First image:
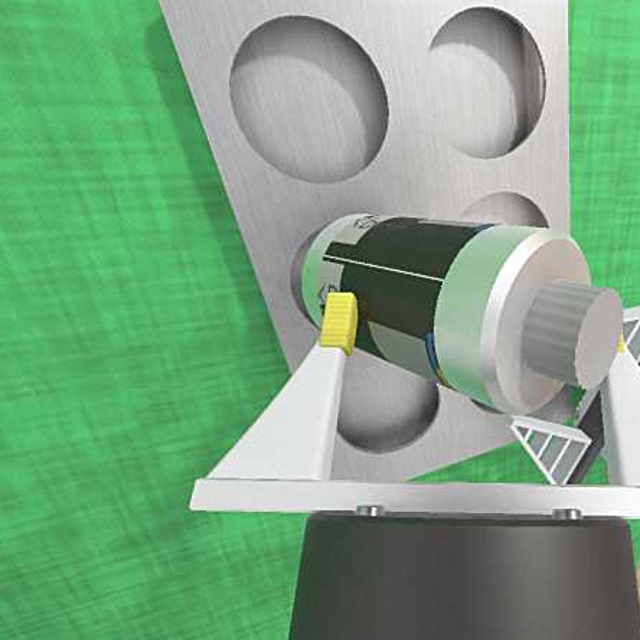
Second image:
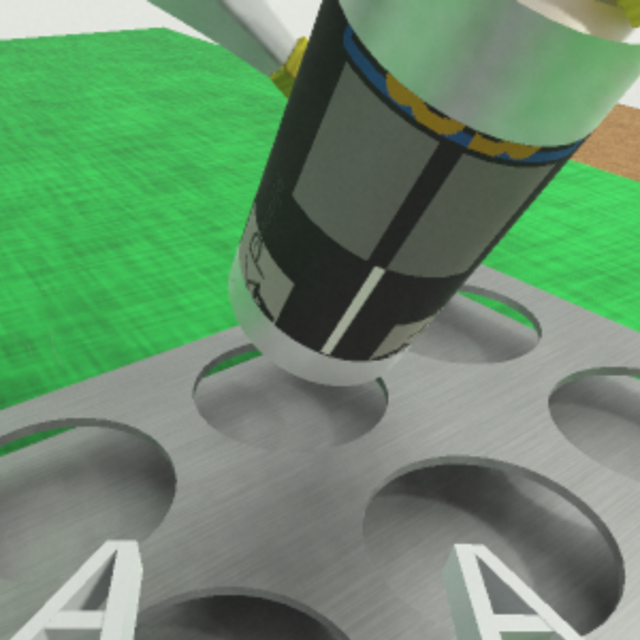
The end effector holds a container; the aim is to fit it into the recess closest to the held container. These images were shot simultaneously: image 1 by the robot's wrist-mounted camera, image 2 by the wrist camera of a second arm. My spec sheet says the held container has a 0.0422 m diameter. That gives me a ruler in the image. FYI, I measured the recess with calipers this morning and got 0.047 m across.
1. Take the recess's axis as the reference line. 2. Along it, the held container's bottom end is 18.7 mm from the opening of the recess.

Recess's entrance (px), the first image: (357, 282)
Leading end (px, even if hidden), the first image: (360, 279)
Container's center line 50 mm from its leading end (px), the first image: (471, 307)
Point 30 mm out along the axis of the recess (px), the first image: (368, 309)
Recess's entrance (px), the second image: (290, 389)
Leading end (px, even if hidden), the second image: (317, 309)
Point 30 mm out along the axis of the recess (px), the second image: (297, 266)
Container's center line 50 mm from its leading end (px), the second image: (441, 91)
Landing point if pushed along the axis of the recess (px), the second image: (311, 380)
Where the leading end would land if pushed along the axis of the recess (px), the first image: (354, 265)
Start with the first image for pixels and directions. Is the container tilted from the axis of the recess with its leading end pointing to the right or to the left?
Left
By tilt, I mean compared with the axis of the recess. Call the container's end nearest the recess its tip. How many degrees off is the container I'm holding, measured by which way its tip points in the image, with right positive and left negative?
-27.3°
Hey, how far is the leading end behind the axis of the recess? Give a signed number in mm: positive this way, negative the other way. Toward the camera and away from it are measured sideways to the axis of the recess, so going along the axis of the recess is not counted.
-6.5
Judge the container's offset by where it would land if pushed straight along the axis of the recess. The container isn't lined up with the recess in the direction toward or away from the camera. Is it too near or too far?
Too near
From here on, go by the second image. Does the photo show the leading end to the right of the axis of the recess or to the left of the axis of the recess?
Right
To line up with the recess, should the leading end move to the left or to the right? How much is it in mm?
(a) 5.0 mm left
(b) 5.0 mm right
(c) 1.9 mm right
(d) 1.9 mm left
a
